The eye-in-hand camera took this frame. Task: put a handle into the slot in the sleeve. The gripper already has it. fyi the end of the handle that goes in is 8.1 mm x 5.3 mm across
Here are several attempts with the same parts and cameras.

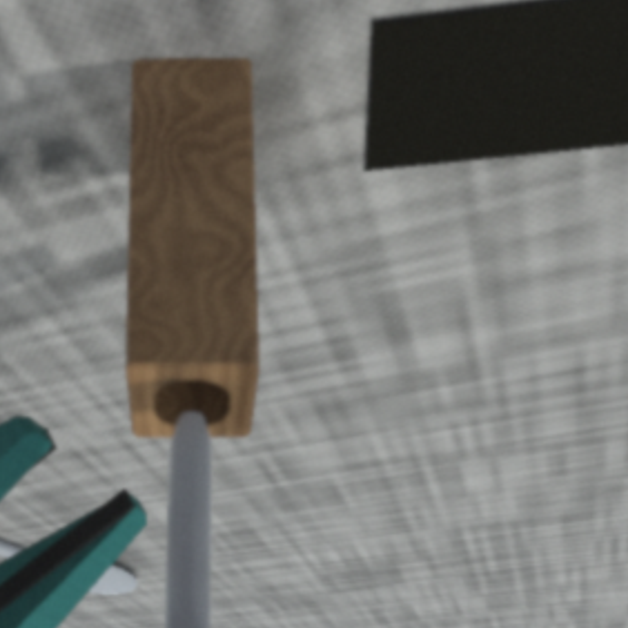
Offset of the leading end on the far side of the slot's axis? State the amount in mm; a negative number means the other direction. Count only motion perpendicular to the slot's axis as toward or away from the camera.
-4
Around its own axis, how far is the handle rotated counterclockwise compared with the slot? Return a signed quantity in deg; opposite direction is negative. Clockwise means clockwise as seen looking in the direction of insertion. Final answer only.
-10
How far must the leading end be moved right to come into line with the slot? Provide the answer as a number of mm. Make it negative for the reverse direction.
0
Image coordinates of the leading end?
(190, 420)
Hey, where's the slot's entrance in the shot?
(191, 404)
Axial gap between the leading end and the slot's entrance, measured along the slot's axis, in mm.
4 mm

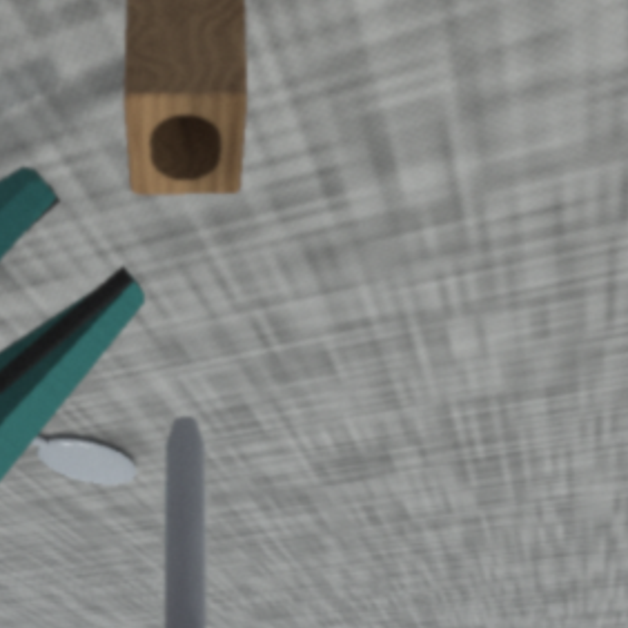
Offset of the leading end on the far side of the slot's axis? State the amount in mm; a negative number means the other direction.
0
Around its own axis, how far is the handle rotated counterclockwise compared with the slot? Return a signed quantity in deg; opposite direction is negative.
0
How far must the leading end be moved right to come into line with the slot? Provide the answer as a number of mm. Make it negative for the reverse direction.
0
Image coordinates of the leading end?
(185, 424)
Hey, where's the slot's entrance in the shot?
(185, 149)
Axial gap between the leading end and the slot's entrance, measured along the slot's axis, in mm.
47 mm

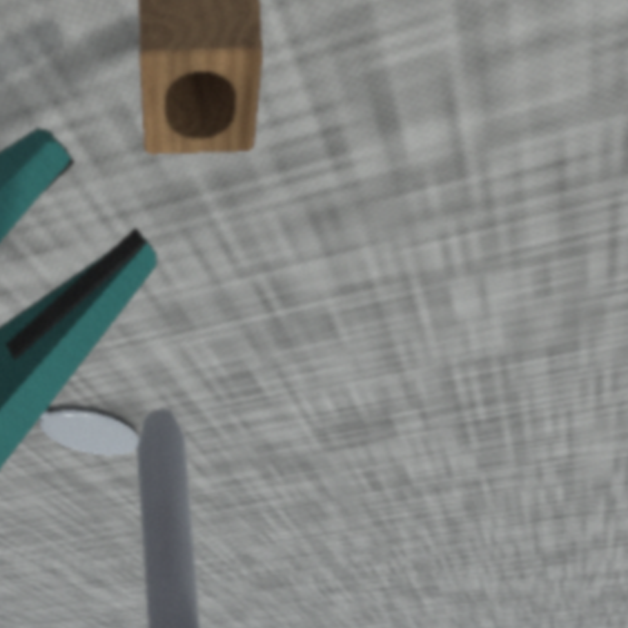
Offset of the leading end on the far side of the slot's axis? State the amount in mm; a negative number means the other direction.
-3
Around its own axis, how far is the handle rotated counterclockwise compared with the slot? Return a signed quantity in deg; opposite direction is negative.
-25
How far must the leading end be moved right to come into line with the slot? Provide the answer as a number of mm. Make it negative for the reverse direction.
+7
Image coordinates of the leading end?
(158, 416)
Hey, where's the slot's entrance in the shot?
(200, 106)
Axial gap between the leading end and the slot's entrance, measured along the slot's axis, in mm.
53 mm

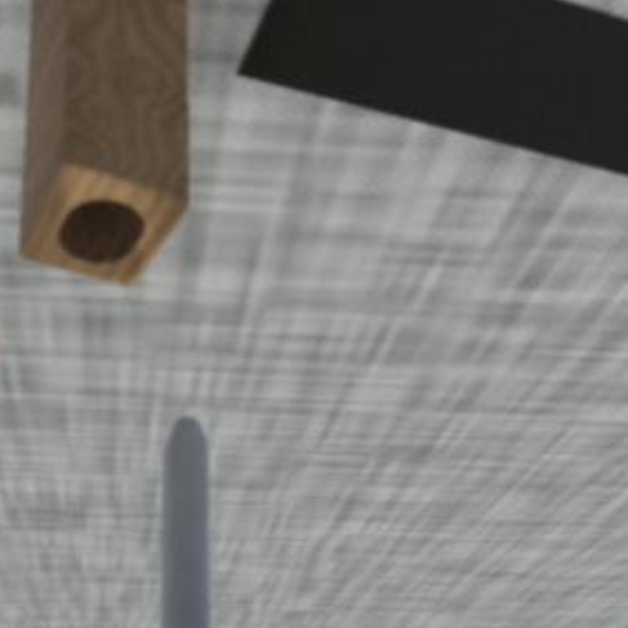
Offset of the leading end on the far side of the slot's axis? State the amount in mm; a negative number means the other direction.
+9
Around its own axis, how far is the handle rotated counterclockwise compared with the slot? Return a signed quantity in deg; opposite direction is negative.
+3
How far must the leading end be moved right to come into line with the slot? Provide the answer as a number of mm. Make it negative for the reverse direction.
-12
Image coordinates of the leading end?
(185, 424)
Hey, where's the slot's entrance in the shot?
(101, 232)
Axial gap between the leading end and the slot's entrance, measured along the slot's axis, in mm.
24 mm
